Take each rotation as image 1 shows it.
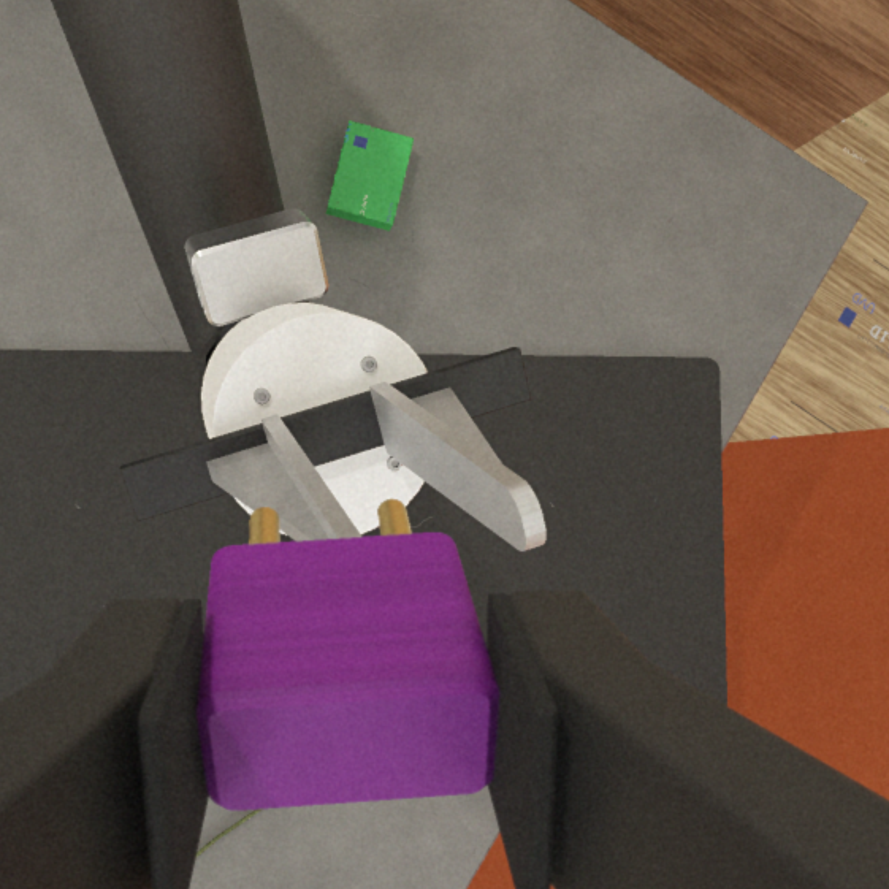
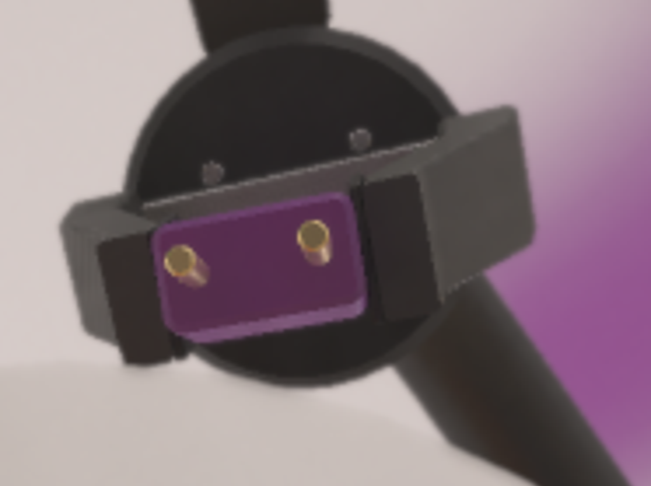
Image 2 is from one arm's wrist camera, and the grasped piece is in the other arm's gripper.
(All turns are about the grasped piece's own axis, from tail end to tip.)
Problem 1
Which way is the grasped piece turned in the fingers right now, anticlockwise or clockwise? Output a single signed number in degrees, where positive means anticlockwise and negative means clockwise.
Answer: 0.9
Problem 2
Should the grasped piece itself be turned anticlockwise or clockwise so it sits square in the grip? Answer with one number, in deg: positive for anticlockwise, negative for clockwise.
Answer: -0.9
